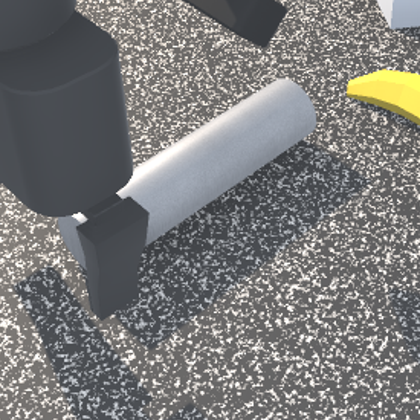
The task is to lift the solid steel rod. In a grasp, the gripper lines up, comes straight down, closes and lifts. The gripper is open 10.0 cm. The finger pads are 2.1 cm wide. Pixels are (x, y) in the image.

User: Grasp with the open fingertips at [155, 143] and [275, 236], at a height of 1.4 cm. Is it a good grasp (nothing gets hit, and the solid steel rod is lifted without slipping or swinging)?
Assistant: Yes.
